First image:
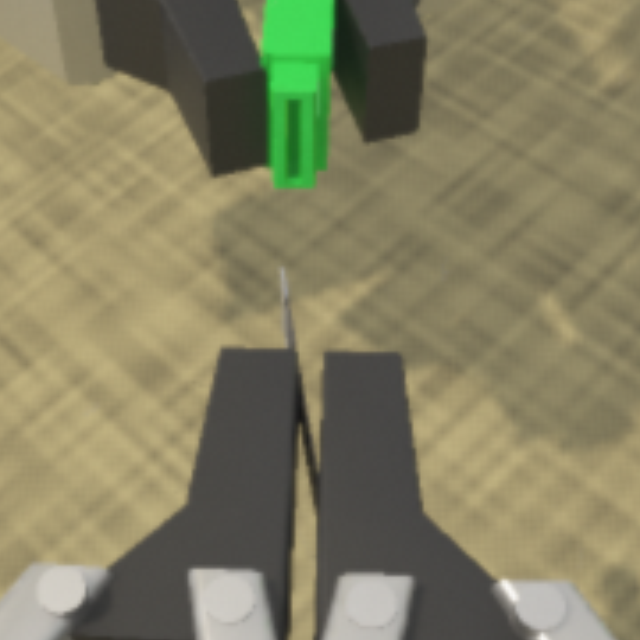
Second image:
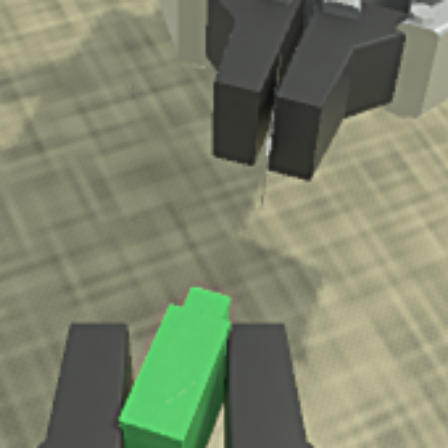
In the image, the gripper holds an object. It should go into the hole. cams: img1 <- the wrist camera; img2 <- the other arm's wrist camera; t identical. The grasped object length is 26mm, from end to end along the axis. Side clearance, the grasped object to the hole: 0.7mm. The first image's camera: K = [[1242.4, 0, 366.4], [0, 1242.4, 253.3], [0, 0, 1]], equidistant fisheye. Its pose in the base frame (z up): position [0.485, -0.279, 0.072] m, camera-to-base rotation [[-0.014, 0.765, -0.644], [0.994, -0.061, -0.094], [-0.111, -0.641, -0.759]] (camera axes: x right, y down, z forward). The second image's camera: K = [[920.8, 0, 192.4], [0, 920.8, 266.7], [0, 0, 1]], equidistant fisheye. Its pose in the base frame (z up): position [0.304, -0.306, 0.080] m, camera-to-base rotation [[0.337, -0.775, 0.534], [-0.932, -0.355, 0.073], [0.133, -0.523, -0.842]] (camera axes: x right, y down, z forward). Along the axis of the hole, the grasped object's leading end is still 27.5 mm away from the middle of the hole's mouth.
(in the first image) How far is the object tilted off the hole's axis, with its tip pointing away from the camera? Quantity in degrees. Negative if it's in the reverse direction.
1
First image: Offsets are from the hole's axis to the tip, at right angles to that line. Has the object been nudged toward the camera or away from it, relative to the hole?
Toward it
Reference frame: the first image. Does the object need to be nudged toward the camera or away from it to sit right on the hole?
Away from it
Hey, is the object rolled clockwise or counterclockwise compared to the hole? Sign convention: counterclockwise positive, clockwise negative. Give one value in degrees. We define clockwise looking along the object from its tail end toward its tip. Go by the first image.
1
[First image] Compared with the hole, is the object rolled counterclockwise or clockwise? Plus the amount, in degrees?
Counterclockwise, 1°
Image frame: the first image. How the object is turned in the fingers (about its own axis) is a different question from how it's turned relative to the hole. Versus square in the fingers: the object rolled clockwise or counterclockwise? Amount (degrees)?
Counterclockwise, 1°
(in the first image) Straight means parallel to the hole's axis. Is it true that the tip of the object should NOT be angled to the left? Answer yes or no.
yes
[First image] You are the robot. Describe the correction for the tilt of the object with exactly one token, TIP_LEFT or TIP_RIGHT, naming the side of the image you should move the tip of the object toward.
TIP_RIGHT
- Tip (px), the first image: [283, 304]
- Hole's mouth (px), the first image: [293, 142]
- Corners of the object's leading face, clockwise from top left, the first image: [279, 269], [283, 268], [287, 337], [283, 338]
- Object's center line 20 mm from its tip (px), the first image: [310, 457]
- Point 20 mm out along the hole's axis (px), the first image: [285, 265]
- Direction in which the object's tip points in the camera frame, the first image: [-0.18, -0.77, 0.61]
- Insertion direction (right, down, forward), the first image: [0.01, -0.78, 0.62]
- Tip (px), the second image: [264, 183]
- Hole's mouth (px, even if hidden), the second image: [210, 326]
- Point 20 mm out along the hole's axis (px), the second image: [250, 227]
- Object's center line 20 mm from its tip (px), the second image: [275, 100]
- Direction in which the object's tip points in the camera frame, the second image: [-0.15, 0.80, -0.58]
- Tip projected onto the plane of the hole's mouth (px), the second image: [210, 316]
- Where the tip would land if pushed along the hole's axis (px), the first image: [295, 129]
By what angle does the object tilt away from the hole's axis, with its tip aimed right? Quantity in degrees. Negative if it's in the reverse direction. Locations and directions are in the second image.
11
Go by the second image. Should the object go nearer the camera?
No
